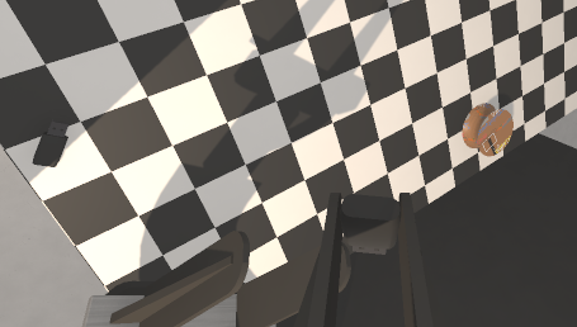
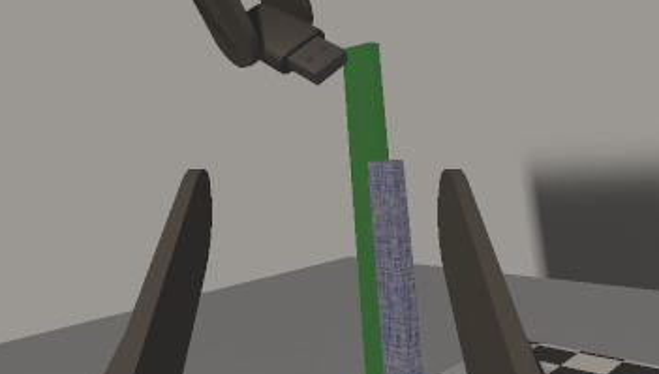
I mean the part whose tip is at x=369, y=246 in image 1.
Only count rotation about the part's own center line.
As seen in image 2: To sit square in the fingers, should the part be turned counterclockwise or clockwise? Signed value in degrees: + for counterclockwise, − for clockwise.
-5
